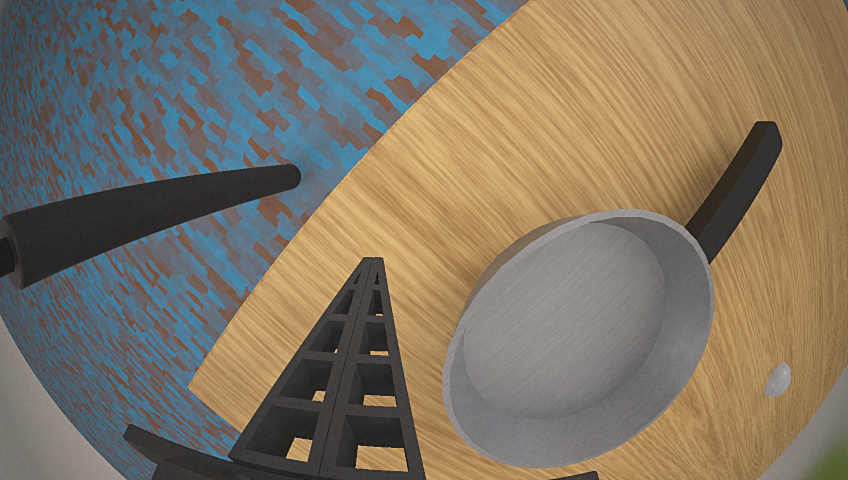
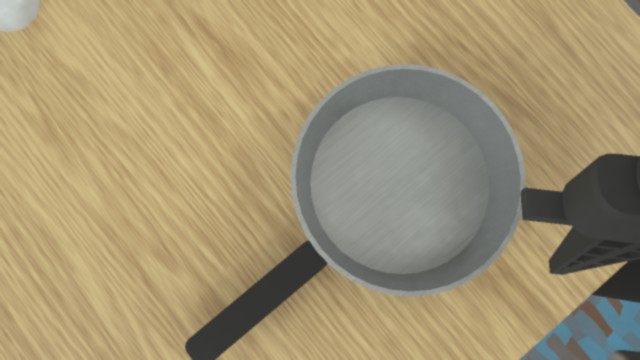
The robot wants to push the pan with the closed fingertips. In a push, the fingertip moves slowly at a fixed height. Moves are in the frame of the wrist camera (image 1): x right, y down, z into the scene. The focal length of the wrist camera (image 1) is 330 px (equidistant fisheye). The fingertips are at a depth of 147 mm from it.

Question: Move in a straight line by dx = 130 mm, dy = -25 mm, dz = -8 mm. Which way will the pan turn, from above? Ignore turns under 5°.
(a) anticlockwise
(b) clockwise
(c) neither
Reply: b
